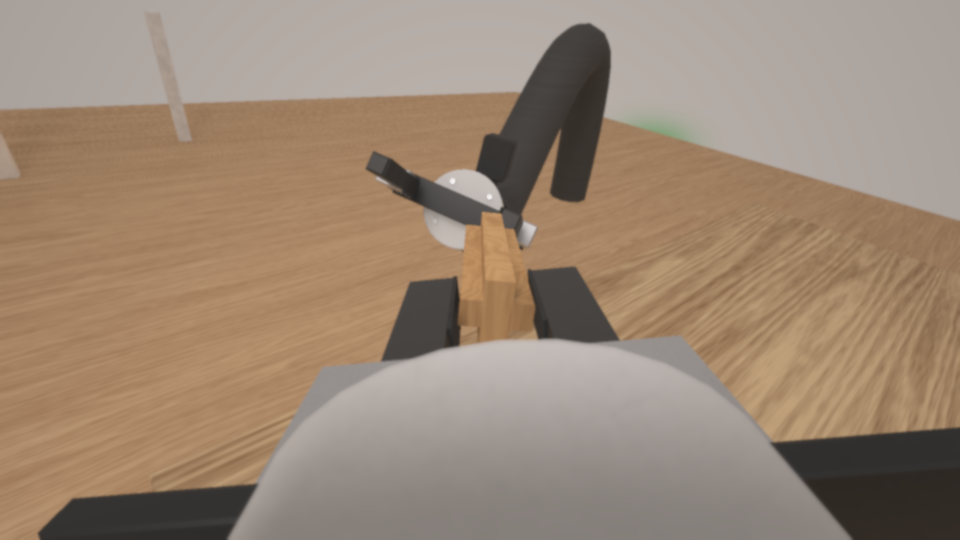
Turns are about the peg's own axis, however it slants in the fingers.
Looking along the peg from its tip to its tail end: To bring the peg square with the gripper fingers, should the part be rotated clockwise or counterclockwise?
clockwise

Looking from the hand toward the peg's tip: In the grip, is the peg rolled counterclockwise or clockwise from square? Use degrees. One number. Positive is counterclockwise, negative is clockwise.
-11

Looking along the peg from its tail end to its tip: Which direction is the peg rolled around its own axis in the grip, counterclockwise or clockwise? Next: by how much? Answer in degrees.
11 degrees clockwise
